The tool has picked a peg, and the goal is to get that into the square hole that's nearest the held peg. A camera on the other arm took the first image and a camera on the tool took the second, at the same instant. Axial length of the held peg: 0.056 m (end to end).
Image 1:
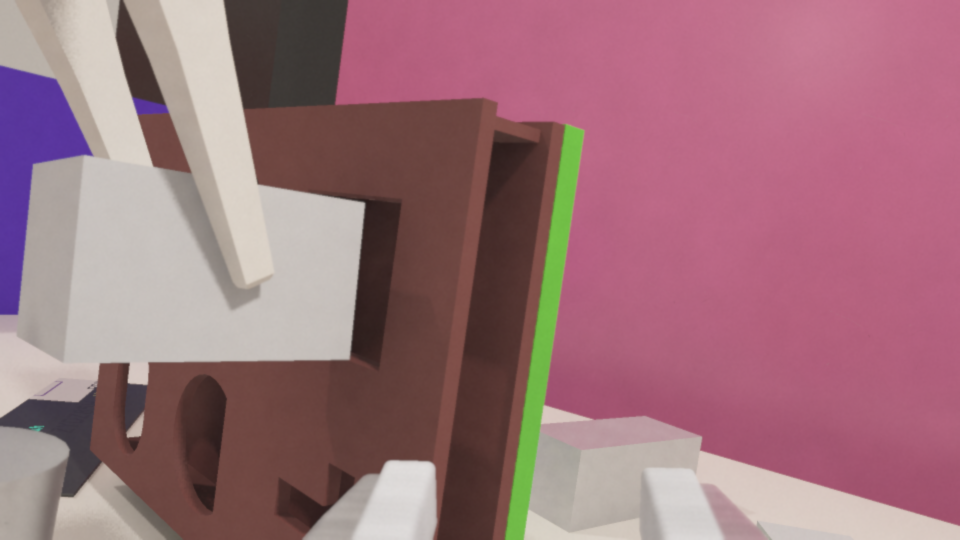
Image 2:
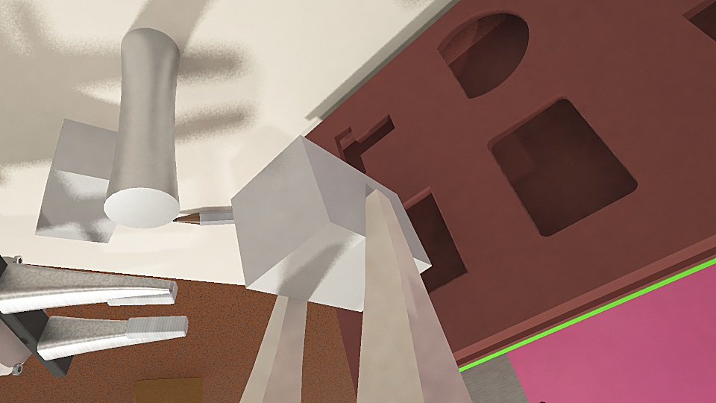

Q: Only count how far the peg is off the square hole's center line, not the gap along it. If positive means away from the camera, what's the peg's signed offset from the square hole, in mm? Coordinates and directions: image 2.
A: +4 mm

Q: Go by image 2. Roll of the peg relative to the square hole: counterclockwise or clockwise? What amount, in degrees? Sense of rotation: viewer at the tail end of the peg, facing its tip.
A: 4° counterclockwise

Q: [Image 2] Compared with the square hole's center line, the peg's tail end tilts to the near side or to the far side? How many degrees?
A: 1° to the near side

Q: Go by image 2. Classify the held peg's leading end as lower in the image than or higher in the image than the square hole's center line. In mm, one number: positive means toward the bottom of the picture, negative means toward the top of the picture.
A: +4

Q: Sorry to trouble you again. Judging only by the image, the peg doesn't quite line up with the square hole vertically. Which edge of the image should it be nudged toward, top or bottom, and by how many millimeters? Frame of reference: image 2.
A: Top, 4 mm
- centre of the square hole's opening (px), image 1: (340, 274)
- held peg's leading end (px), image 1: (315, 275)
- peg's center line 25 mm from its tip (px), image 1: (212, 267)
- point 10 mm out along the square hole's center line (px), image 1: (306, 271)
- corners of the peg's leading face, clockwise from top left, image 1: (286, 203), (364, 203), (349, 359), (273, 338)
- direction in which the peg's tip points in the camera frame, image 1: [0.71, 0.07, 0.70]
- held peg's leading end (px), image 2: (379, 251)
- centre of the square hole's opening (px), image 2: (406, 251)
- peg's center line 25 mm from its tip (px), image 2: (339, 235)
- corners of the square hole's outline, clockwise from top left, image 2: (359, 235), (428, 188), (466, 271), (383, 316)
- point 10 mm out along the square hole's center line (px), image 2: (392, 245)
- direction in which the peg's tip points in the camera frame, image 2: [0.61, 0.32, 0.73]
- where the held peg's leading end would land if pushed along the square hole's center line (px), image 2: (395, 257)
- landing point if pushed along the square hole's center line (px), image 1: (354, 278)

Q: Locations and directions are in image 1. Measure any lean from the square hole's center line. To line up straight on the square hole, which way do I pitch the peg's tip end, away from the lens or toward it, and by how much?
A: Away from the lens, 2°

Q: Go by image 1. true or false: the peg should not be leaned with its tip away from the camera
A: false
